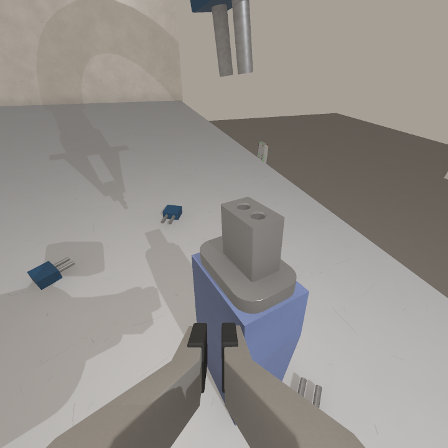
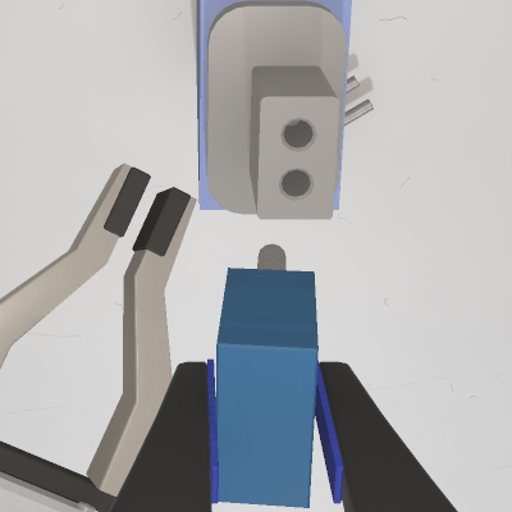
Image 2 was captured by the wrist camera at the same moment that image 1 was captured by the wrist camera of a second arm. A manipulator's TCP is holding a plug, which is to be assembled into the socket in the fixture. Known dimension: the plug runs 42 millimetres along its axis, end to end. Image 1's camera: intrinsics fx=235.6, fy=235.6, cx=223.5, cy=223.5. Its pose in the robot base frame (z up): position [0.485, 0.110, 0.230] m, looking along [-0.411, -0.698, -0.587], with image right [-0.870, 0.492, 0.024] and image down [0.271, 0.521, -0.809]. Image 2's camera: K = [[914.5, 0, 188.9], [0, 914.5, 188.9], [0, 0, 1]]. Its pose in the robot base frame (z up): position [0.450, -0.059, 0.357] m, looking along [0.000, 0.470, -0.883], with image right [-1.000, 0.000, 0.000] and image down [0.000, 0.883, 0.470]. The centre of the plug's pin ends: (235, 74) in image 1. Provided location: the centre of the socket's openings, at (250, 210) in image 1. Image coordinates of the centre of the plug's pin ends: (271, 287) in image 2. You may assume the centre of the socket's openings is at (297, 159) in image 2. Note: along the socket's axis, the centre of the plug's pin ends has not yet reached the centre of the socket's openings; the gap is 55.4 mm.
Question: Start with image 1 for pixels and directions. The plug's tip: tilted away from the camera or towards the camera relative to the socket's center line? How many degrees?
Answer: 3° away
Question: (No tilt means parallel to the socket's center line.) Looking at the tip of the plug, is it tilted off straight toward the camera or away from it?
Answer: Away
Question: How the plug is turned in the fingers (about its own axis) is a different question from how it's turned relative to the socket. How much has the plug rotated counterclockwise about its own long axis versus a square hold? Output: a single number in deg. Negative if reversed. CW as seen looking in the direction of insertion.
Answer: 0
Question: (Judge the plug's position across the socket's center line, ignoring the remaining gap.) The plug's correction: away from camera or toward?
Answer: Away from the camera.
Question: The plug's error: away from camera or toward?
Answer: Toward the camera.
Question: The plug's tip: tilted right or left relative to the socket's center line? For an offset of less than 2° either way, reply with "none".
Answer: Right
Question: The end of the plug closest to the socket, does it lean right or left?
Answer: It leans right.
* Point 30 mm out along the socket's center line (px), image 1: (251, 146)
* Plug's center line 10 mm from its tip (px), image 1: (232, 37)
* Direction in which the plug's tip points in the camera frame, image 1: [0.13, 0.84, 0.53]
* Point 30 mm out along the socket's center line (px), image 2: (314, 208)
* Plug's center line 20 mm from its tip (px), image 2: (268, 346)
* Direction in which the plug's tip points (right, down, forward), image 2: [0.10, -0.35, 0.93]
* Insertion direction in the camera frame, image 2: [0.00, -0.35, 0.94]
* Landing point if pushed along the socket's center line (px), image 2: (251, 178)
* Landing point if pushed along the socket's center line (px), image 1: (237, 220)
